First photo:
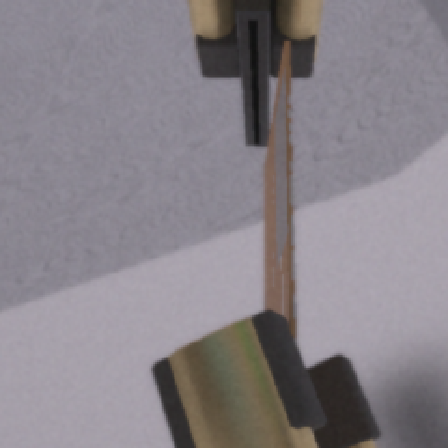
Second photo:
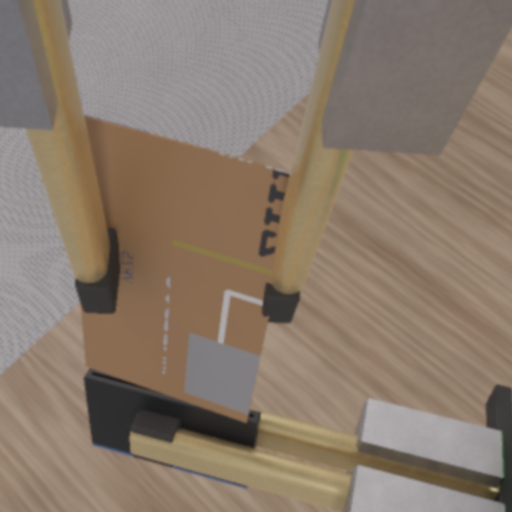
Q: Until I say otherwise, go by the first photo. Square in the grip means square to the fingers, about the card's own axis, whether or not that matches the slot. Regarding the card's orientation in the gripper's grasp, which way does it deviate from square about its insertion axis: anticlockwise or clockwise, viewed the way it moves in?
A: Clockwise

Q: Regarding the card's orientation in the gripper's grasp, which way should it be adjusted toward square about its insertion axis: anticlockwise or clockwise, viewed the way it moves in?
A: Anticlockwise

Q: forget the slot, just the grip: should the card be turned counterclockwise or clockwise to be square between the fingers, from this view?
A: counterclockwise

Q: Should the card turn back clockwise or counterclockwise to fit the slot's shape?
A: counterclockwise

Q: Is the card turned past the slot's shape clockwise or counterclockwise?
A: clockwise

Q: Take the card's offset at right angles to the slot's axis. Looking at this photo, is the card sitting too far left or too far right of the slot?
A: It's sitting too far right.

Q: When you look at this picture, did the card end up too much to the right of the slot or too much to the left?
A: right

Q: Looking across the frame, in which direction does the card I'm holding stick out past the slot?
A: To the right.

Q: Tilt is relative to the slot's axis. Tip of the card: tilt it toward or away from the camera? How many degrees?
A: Toward, 2°

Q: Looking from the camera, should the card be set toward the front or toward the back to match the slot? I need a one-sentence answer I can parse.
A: It should be set toward the front.

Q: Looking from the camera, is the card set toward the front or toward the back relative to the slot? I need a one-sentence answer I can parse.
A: It is set toward the back.
